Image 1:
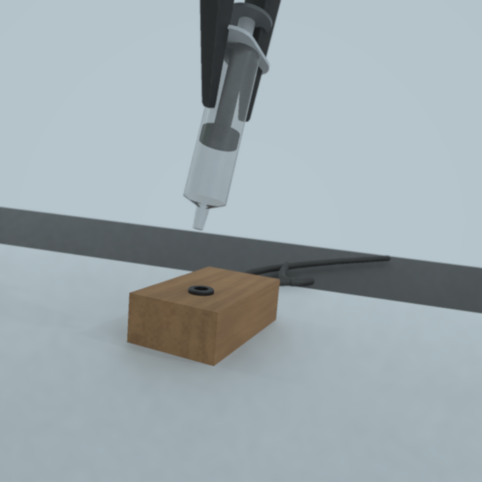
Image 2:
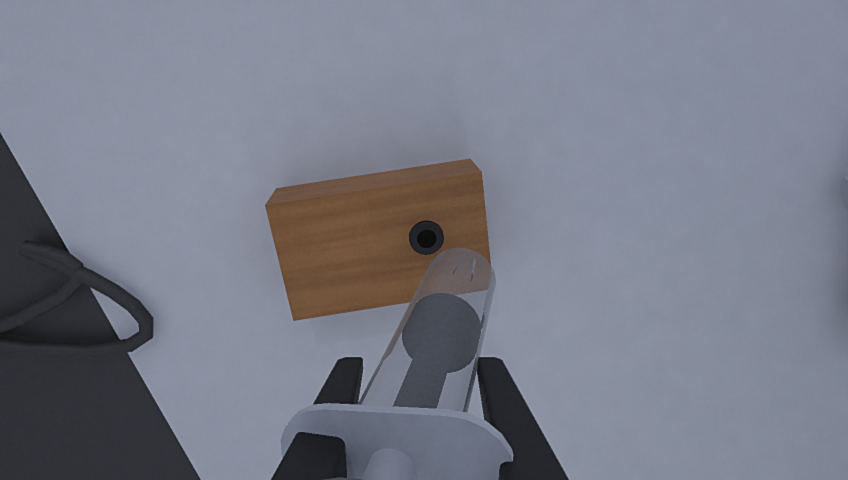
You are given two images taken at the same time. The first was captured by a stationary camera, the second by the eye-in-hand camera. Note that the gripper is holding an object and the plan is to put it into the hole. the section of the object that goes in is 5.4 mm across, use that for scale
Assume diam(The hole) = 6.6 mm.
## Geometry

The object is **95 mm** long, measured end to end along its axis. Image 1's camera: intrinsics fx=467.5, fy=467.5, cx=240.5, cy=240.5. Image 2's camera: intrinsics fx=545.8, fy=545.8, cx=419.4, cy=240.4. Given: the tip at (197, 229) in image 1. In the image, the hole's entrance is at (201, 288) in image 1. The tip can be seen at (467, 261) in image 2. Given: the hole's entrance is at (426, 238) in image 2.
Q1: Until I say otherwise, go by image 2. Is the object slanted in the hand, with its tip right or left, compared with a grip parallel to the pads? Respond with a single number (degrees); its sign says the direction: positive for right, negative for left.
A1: +13

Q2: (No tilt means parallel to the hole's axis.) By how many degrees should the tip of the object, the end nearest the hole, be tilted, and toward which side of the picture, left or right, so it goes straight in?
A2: 17° to the left
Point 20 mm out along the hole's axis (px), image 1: (204, 243)
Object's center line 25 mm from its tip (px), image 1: (211, 171)
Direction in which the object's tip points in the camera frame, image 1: [-0.22, 0.97, -0.12]
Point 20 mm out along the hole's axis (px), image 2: (433, 261)
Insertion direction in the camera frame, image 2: [-0.08, -0.34, 0.94]
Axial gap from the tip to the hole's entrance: 28 mm
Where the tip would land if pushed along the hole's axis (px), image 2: (454, 230)
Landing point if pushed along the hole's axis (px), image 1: (193, 293)

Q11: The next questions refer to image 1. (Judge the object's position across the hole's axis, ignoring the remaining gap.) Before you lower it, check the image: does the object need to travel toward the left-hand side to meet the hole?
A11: No

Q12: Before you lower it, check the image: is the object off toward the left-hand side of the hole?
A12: Yes

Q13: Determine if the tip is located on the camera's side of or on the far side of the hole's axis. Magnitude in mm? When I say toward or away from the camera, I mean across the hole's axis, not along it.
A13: 9 mm to the camera's side

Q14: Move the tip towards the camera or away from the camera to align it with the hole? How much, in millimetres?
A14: 9 mm away
